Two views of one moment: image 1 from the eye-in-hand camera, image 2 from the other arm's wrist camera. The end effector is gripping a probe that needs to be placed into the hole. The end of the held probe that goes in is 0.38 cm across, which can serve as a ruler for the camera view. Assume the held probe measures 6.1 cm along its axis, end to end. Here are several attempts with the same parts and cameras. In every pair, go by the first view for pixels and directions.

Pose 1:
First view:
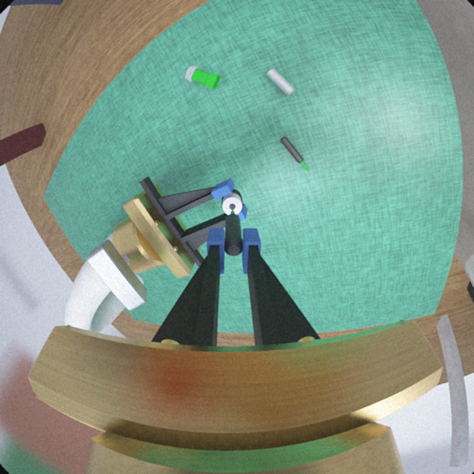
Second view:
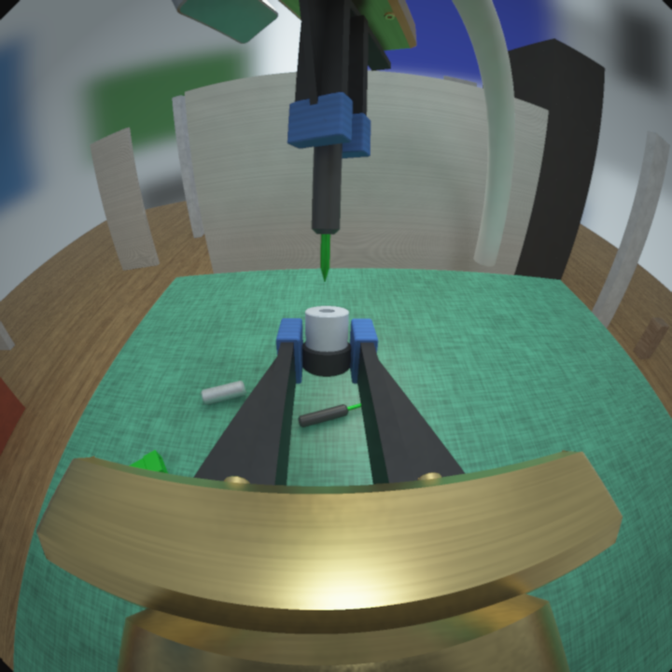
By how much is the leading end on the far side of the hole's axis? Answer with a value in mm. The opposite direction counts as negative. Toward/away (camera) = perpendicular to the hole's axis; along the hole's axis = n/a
-1
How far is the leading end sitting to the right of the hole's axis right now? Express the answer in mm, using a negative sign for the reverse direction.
0
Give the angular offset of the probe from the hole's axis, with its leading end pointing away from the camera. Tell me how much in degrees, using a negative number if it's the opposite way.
0
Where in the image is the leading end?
(232, 210)
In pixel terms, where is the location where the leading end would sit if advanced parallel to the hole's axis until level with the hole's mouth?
(232, 205)

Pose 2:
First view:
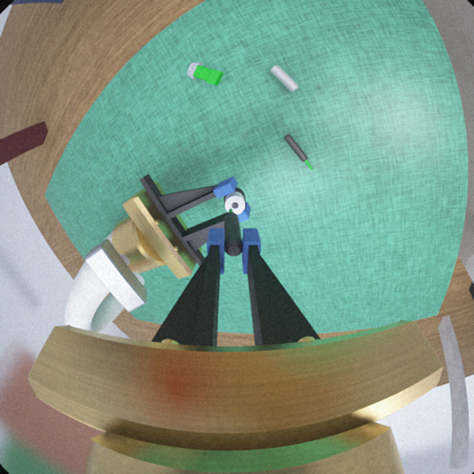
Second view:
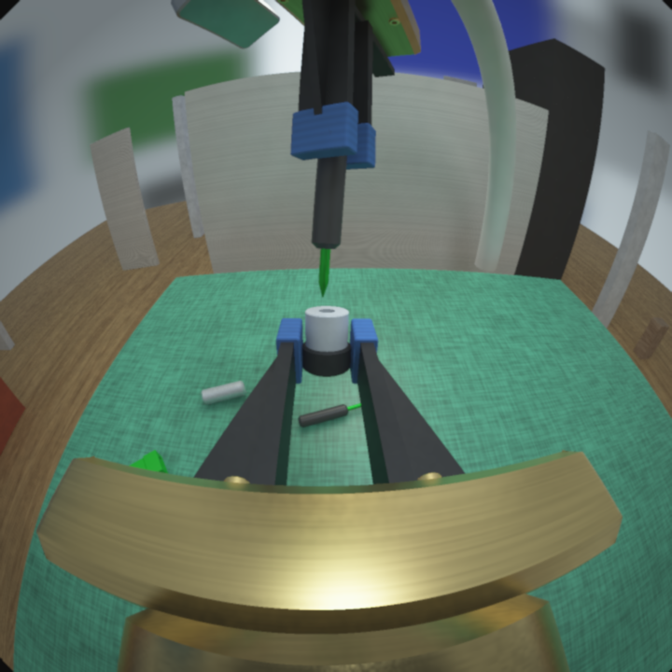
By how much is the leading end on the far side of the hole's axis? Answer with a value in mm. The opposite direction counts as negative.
0
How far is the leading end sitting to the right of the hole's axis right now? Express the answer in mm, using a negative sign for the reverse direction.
-4
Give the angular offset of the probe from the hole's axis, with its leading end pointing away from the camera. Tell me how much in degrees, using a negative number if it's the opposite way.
-2
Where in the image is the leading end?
(230, 208)
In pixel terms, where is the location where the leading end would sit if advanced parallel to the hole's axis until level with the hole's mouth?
(230, 205)
